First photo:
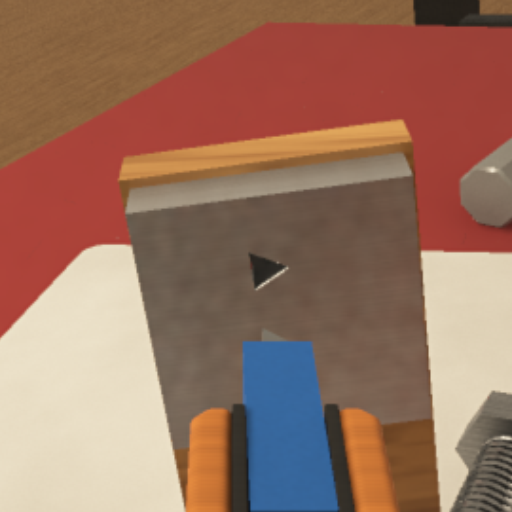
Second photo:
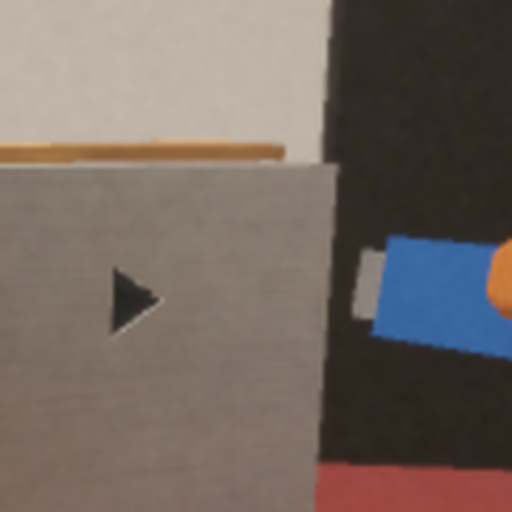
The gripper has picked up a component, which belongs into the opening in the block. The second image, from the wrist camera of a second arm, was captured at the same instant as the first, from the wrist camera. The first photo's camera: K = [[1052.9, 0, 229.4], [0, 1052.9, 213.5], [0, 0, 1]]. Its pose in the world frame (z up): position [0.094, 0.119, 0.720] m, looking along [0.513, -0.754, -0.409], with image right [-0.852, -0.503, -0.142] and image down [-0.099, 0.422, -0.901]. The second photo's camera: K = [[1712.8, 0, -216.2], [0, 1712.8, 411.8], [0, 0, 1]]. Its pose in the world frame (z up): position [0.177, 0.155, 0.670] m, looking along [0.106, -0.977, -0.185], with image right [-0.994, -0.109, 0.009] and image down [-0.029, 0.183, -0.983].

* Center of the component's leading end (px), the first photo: (274, 345)
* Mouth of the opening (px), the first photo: (264, 270)
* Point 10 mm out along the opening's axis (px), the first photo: (266, 306)
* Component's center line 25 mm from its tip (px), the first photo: (288, 487)
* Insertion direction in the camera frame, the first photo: [0.00, -0.41, 0.91]
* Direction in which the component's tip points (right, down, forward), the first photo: [-0.01, -0.40, 0.92]
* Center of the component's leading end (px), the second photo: (370, 285)
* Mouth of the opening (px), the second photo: (130, 301)
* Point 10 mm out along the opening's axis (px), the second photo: (206, 316)
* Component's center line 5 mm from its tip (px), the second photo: (425, 292)
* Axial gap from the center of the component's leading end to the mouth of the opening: 26.4 mm
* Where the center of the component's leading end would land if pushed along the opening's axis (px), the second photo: (140, 251)
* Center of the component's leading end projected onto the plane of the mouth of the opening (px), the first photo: (265, 242)
